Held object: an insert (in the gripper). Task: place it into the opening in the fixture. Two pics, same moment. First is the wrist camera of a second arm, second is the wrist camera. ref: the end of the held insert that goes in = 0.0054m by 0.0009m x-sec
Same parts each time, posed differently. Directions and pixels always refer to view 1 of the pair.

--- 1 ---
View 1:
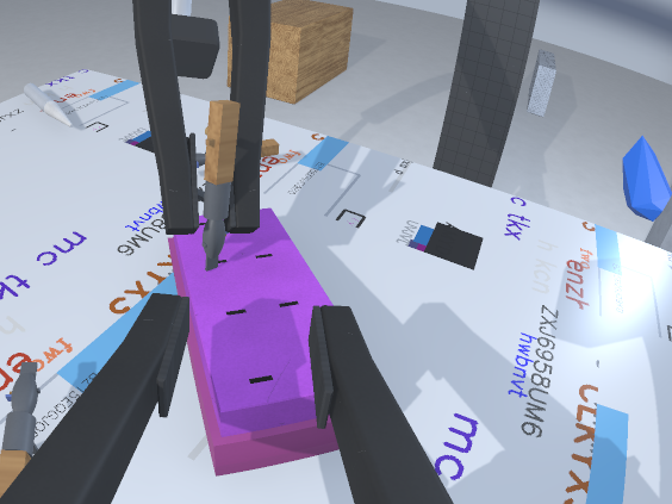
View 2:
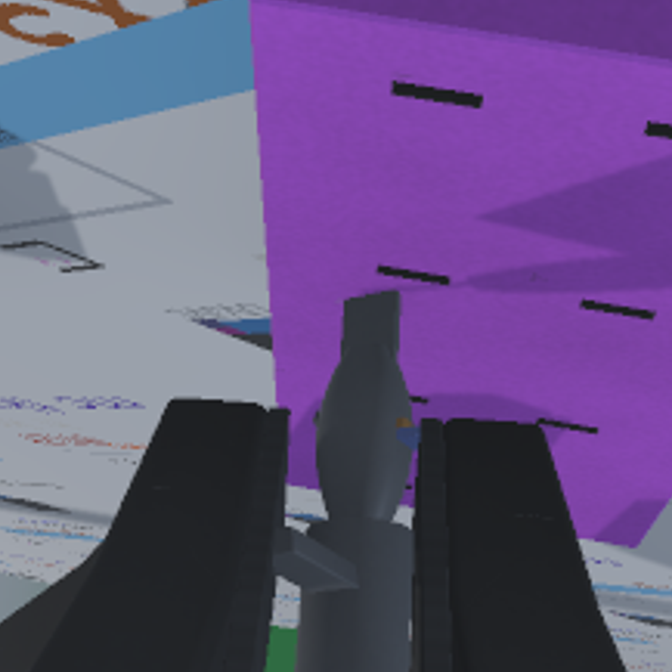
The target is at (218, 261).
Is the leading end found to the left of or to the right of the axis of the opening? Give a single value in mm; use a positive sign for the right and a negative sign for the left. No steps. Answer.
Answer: -2.5

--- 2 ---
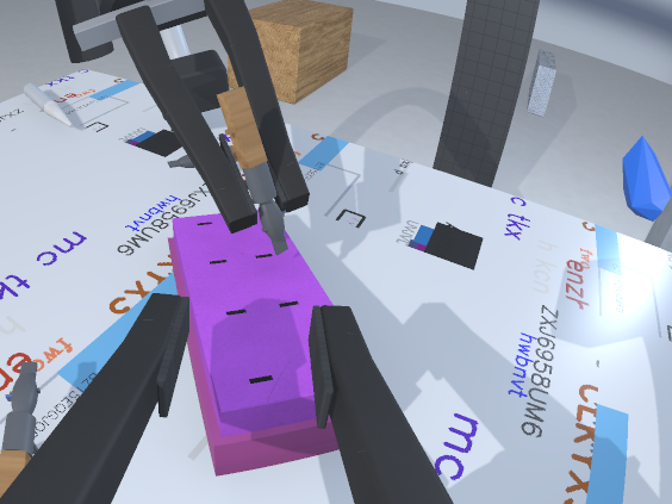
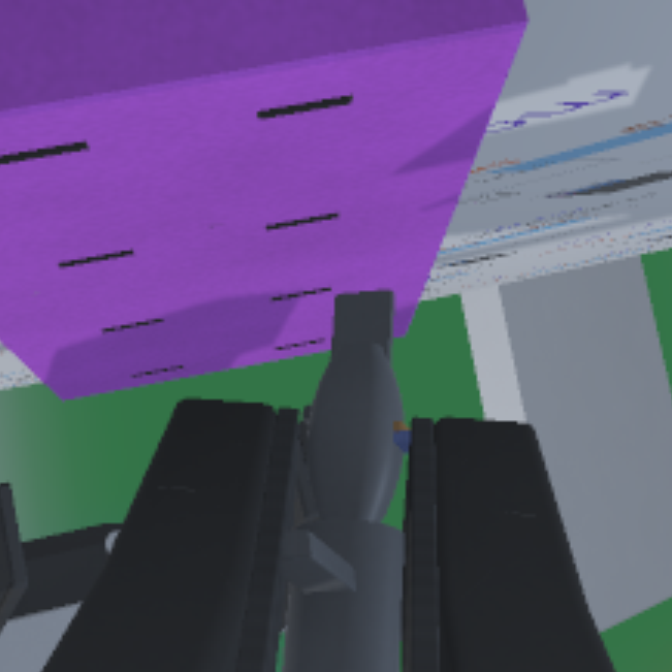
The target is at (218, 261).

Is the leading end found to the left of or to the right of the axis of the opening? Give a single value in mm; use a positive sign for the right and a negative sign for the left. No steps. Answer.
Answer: 23.5
